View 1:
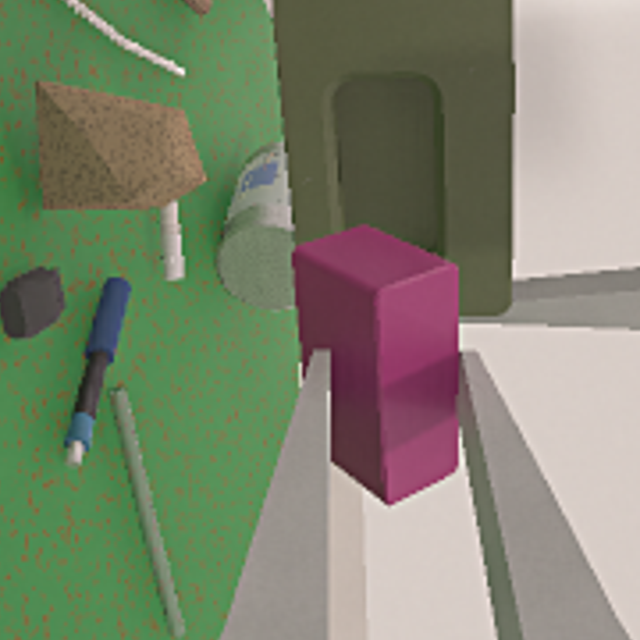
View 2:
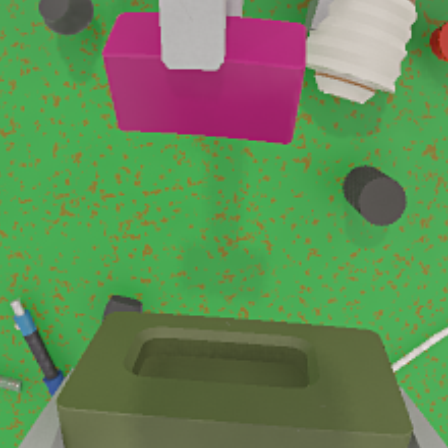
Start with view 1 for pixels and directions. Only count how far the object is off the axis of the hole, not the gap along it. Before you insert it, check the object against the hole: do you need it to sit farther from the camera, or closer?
Closer

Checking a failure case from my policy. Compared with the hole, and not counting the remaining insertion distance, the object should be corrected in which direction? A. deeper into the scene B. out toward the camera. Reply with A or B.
B

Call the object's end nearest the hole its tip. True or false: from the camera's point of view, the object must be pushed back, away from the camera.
False

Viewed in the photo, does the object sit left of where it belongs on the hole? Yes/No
Yes

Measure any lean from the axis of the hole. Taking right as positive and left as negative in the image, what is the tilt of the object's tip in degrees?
-39.2°

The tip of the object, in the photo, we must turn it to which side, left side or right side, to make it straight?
right

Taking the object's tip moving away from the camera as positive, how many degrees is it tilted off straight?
13.2°

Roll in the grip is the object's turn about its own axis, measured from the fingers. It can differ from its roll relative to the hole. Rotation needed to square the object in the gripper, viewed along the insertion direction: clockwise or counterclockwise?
Clockwise
